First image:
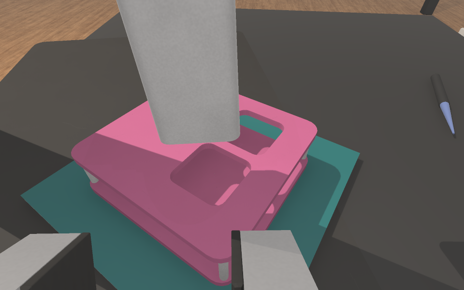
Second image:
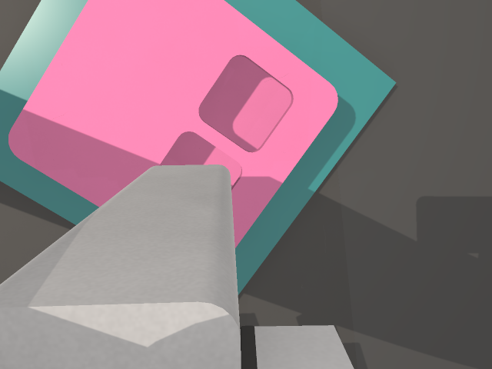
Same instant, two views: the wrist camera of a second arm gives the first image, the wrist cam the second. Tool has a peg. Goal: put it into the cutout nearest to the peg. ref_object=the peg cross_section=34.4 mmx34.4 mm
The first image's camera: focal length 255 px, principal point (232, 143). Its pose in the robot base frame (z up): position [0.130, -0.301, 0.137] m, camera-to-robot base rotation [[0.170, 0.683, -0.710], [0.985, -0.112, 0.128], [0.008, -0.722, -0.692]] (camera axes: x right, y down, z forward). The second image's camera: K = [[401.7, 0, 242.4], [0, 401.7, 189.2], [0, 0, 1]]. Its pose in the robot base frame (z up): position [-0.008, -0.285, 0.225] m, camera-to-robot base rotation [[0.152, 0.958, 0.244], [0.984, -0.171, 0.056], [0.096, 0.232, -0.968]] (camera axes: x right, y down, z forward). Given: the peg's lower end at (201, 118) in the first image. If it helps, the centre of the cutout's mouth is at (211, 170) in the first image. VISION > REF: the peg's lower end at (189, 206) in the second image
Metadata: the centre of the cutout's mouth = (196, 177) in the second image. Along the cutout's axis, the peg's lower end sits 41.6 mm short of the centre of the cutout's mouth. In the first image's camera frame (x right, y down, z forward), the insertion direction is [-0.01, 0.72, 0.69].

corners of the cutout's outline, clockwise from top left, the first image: (165, 177), (206, 140), (255, 164), (217, 210)
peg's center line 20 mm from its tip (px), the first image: (195, 79)
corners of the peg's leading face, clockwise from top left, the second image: (144, 165), (230, 164), (231, 245), (149, 247)
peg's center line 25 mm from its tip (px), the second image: (182, 223)
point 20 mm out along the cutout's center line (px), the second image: (195, 186)
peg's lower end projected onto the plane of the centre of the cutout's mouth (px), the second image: (192, 184)
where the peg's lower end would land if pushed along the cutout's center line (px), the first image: (207, 175)

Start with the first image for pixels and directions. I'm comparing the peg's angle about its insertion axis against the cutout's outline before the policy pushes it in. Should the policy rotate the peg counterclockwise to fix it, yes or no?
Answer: No.

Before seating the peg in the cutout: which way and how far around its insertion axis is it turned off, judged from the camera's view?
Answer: counterclockwise 36°

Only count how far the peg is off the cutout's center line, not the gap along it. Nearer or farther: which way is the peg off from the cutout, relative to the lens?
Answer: Nearer

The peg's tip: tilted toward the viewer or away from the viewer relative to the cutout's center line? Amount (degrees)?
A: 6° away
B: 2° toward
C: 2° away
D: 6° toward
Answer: B

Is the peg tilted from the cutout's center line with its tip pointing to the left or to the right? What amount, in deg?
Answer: 3° right

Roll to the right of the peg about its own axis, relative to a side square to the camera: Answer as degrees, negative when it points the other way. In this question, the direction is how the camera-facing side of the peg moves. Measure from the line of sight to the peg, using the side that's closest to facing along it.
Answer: -9
